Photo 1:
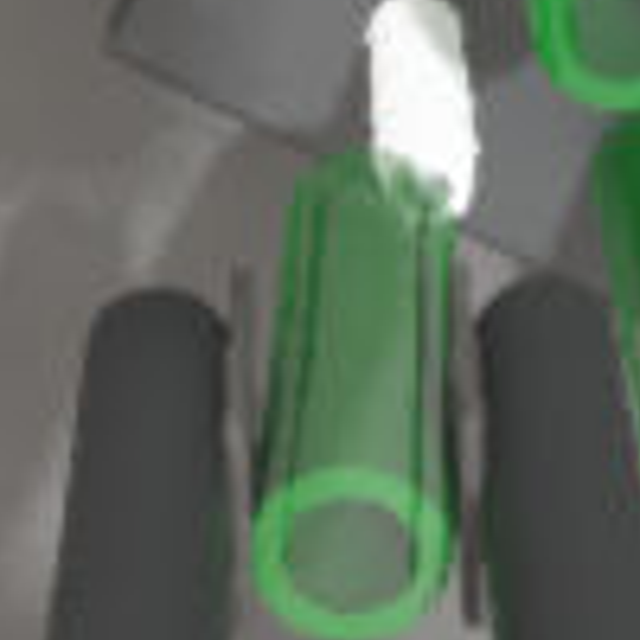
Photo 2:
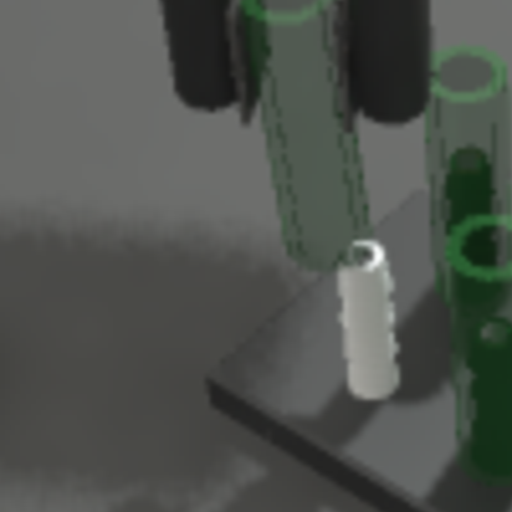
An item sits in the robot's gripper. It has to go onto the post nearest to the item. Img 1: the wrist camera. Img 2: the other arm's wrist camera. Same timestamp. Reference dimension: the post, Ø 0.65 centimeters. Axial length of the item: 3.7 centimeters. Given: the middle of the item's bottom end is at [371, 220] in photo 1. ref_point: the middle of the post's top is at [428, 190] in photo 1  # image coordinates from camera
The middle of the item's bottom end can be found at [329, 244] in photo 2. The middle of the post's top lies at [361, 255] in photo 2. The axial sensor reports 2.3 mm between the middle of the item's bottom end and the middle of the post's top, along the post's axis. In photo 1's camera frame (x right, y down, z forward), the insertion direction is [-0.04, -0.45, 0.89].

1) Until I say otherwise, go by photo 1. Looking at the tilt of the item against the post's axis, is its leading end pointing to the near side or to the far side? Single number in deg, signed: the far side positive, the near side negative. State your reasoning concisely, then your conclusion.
If it were straight, the item would be seen about 28° from end-on
It's seen about 27° from end-on
Its rear end leans 28 - 27 = 1° to the near side, so its leading end points to the far side
Answer: 1

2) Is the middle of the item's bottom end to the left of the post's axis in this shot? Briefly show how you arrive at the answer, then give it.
Leading end at [371, 220], post at [428, 190]
Gap along the axis ≈ 2.3 mm
Pushed straight on, it lands at [370, 202]
Its miss has a component of 58.2 px left
Scale that way ≈ 16.08 px/mm
Offset = 58.2 / 16.08 = 3.6 mm
Answer: Yes

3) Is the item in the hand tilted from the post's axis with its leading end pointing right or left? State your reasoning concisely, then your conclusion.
Leading end at [371, 220]
30 mm back along its center line: [355, 478]
If it were straight, that would be at [382, 494]
The difference has a component of 26.5 px left
At about 19.22 px/mm, that's 26.5 / 19.22 = 1.4 mm
Its rear end leans asin(1.4 / 30) = 3° that way, so its leading end points right
Answer: Right
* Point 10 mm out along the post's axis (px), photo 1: [434, 269]
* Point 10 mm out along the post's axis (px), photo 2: [355, 195]
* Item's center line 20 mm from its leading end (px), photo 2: [308, 115]
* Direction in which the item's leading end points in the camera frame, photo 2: [0.03, 0.66, 0.75]
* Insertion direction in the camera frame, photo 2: [-0.01, 0.63, 0.78]
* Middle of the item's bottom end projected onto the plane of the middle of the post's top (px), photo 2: [330, 257]

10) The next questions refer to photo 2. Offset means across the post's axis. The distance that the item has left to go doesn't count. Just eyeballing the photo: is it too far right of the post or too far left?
It's too far left.

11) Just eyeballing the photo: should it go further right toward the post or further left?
It should go further right.

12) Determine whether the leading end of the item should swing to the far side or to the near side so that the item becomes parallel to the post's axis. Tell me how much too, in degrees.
2 degrees to the far side

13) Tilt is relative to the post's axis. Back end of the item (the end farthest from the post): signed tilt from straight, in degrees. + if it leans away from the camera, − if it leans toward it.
2°
